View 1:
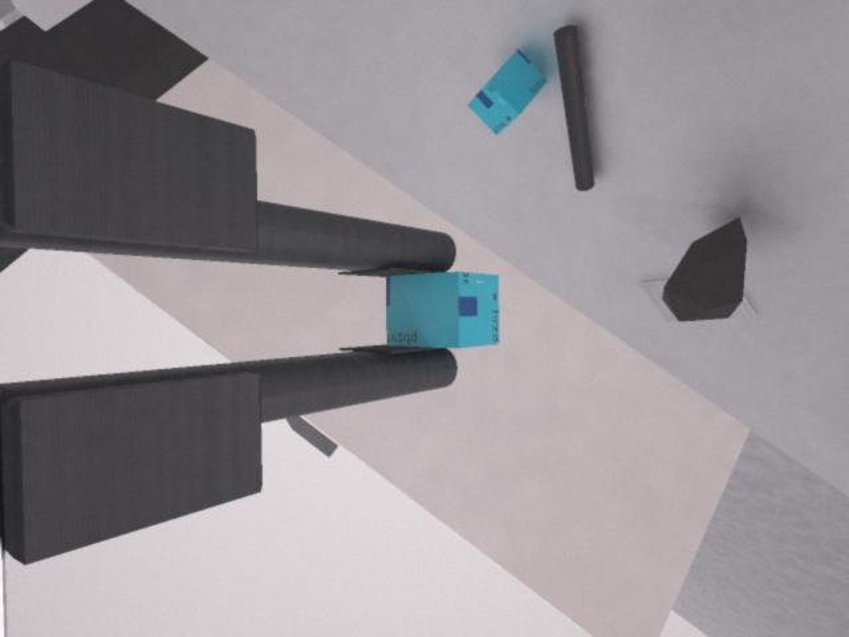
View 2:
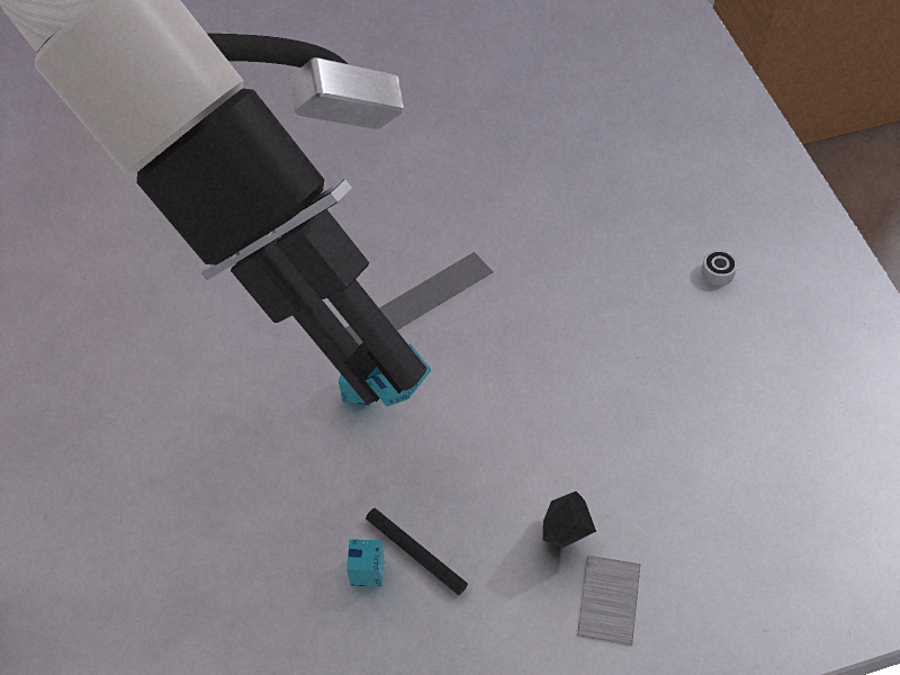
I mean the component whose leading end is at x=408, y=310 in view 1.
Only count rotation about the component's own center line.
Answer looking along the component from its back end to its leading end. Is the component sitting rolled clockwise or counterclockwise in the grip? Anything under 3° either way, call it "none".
none
